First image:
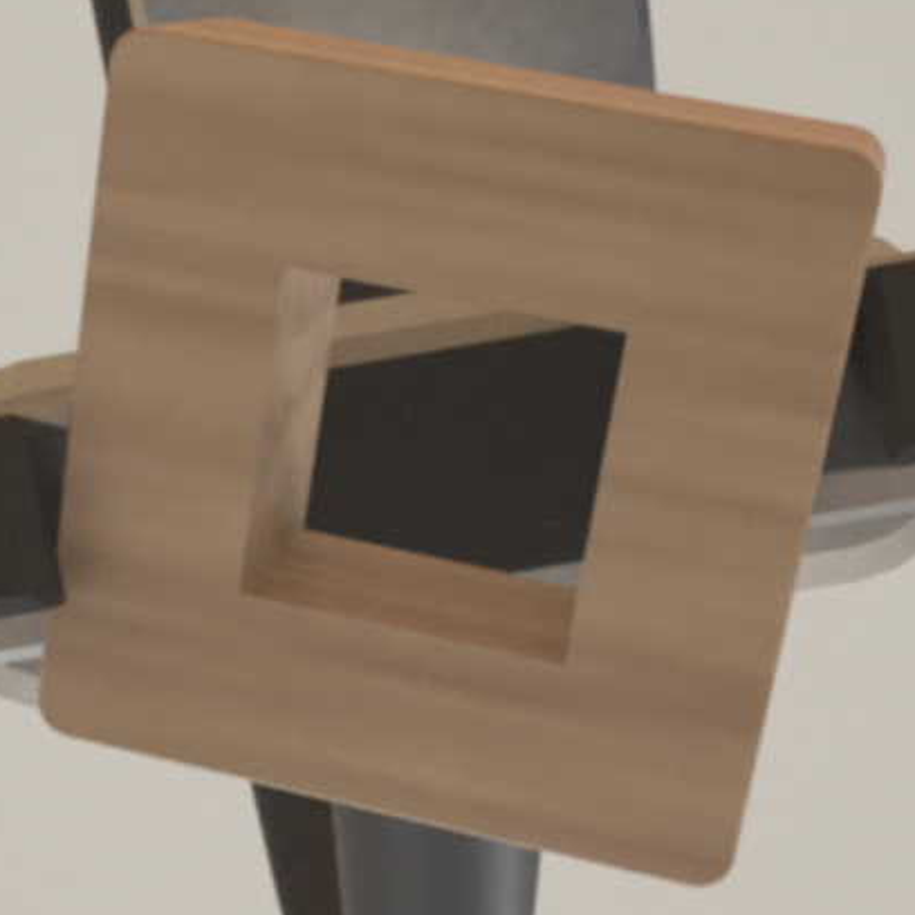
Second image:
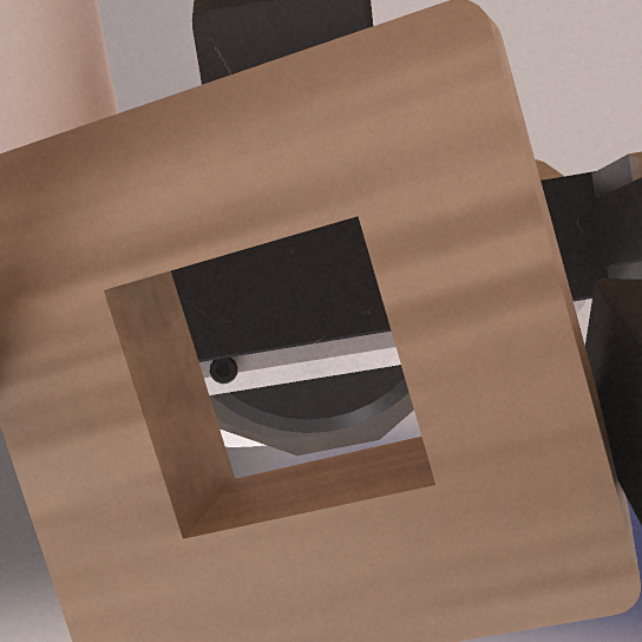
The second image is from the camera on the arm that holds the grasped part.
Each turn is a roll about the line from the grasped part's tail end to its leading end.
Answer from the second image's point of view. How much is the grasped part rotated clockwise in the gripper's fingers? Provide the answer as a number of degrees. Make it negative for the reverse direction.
-19
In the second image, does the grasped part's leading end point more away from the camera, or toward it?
away
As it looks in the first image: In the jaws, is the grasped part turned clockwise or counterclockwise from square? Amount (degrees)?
clockwise, 19 degrees
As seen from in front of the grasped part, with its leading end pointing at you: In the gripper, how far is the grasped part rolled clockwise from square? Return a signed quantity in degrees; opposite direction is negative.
19
